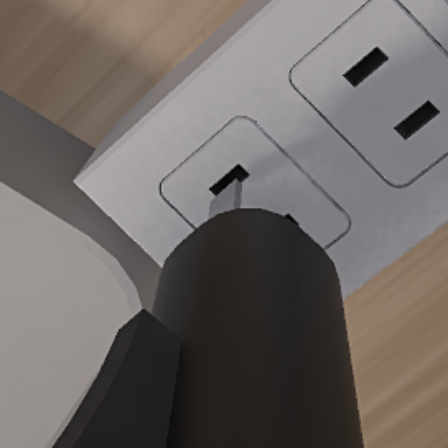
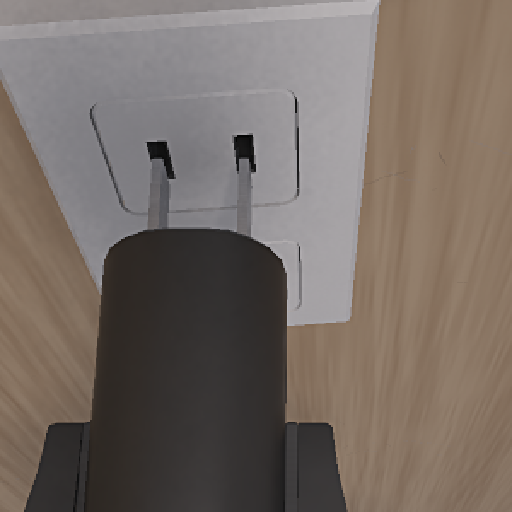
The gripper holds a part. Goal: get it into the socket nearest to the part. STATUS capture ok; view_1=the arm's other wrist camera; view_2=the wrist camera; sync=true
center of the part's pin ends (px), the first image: (251, 214)
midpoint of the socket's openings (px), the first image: (254, 206)
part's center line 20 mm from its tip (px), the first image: (249, 293)
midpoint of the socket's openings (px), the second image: (203, 157)
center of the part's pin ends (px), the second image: (203, 170)
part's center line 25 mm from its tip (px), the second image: (197, 320)
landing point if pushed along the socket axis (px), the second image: (202, 157)
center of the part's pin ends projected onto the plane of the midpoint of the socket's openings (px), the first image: (253, 206)
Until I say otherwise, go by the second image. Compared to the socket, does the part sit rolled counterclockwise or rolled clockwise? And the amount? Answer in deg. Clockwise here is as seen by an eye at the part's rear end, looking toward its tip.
0°
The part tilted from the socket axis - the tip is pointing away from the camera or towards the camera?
towards
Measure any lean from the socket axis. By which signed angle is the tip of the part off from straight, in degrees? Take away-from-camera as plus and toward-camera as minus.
-4°
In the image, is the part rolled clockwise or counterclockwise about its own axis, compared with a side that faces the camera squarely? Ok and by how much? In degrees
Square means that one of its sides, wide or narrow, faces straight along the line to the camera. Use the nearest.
9° counterclockwise
